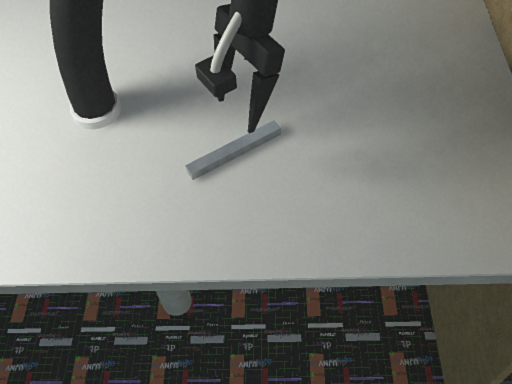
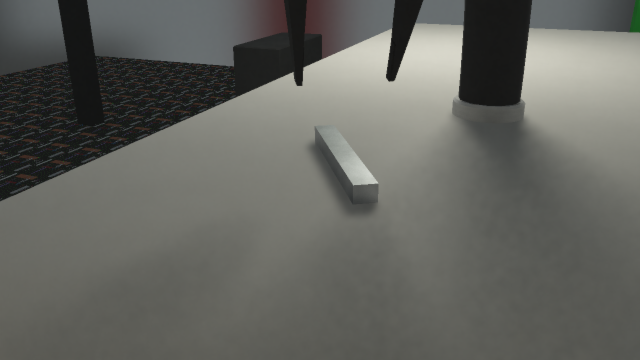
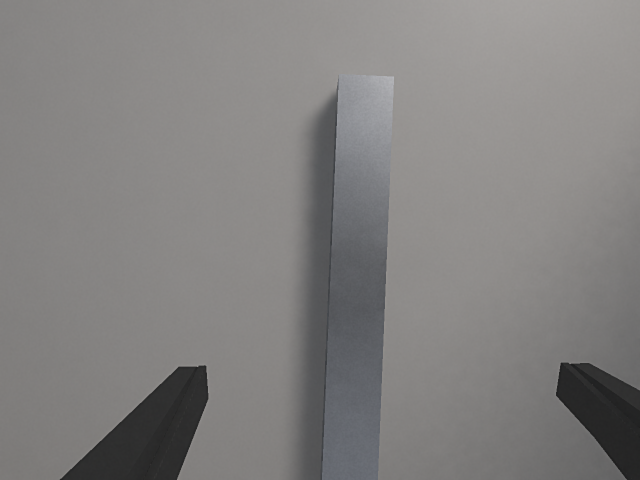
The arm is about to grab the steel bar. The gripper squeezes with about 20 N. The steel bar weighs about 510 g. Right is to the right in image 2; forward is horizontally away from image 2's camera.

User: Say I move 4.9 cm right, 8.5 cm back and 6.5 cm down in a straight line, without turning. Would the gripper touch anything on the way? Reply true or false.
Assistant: false
